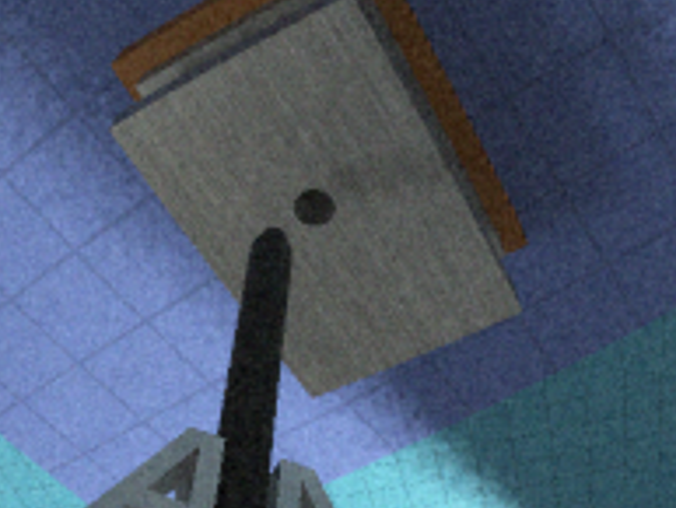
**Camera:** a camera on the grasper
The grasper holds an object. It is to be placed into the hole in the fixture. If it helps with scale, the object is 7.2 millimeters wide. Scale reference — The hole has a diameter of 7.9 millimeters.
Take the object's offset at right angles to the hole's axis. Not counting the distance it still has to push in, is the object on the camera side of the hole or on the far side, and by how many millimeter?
On the camera side, 1.7 mm.
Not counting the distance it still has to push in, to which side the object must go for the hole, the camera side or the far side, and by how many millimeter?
To the far side, 1.7 mm.
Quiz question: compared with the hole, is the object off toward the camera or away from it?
Toward it
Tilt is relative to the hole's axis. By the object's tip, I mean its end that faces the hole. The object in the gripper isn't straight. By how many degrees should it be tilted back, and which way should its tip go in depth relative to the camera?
3°, tip away from the camera
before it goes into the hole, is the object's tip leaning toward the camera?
yes
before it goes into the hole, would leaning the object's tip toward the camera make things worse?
yes
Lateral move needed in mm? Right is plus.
6.7 mm
